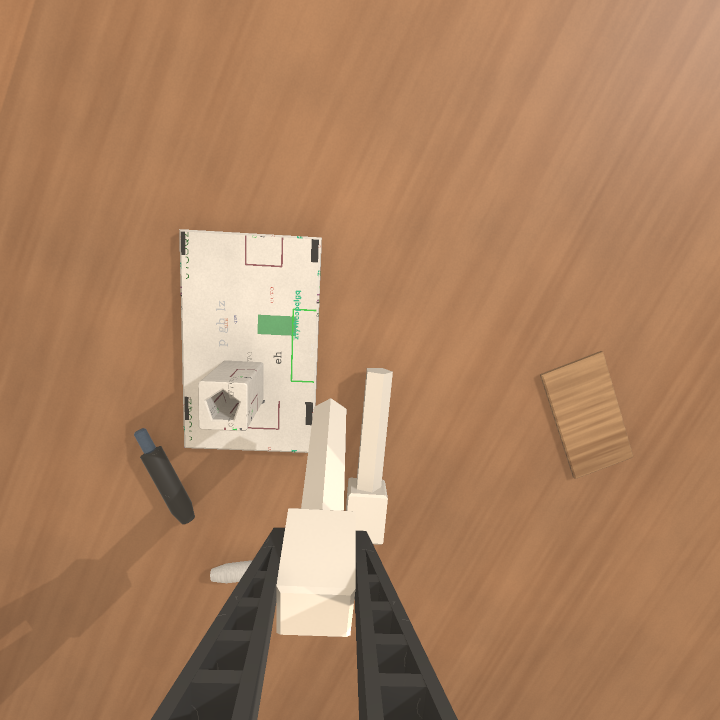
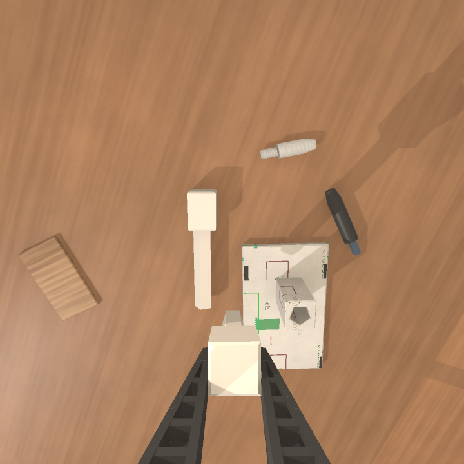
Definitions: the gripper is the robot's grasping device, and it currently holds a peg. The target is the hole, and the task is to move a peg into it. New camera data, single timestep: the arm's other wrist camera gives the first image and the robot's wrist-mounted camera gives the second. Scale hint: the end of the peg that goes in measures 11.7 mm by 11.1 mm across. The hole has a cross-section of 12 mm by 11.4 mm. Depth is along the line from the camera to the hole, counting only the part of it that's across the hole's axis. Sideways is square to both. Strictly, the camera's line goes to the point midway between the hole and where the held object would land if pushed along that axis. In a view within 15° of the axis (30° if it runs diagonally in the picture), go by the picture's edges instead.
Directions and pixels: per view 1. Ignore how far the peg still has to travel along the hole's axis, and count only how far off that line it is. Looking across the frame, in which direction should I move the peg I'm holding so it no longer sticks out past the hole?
To the left.

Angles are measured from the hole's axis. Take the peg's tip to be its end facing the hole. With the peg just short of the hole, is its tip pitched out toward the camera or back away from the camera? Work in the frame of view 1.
Out toward the camera

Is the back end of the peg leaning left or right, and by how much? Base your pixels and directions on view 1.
Right, 7°
